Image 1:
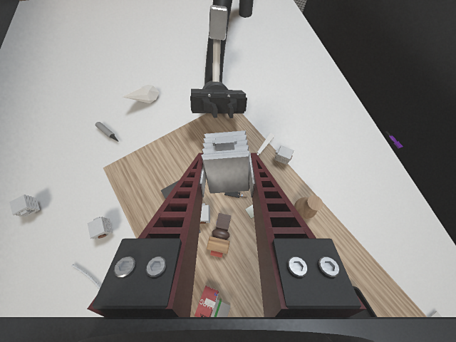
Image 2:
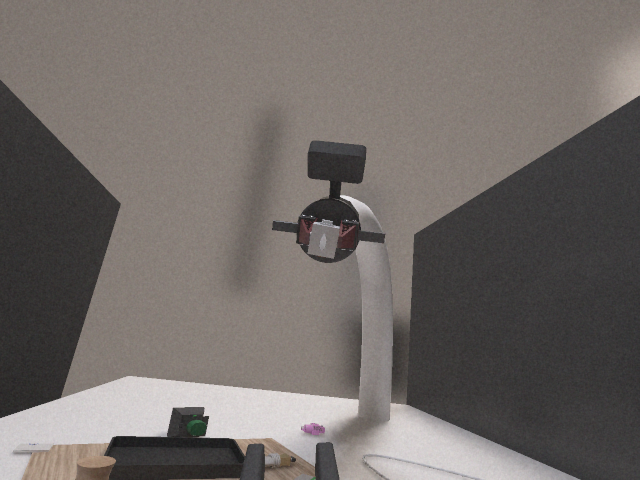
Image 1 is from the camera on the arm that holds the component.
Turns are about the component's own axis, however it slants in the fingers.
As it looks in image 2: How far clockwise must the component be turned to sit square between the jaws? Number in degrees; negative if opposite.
-4
